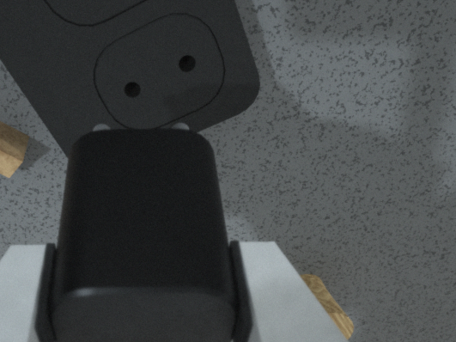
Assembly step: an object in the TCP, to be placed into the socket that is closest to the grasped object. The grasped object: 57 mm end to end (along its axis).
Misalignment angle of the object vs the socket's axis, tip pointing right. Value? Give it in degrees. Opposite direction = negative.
2

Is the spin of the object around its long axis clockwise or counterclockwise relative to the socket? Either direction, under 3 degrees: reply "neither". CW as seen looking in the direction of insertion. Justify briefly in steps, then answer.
Across its tip, its midline runs from (93, 130) to (188, 129)
Matched to the socket, that would run from (99, 146) to (185, 111)
So it's rolled about 25° clockwise
=> Clockwise

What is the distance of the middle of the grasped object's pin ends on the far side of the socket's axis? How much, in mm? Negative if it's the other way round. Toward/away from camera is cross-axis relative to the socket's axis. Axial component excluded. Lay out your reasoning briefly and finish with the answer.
Tip at (141, 129), socket at (159, 77)
Gap along the axis ≈ 43.4 mm
Pushed straight in, it lands at (136, 58)
Its miss has a component of 20.5 px closer to the camera
Scale that way ≈ 3.17 px/mm
Offset = 20.5 / 3.17 = 6.5 mm
=> -6.5

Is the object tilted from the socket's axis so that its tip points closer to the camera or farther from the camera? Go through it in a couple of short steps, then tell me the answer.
If it were straight, the object would be seen about 29° from end-on
It's seen about 36° from end-on
Its rear end leans 36 - 29 = 7° farther from the camera, so its tip points closer to the camera
=> Closer
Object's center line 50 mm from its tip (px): (143, 298)
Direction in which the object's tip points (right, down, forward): [-0.01, -0.77, 0.63]
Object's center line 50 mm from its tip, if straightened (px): (149, 275)
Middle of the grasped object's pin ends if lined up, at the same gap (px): (168, 149)
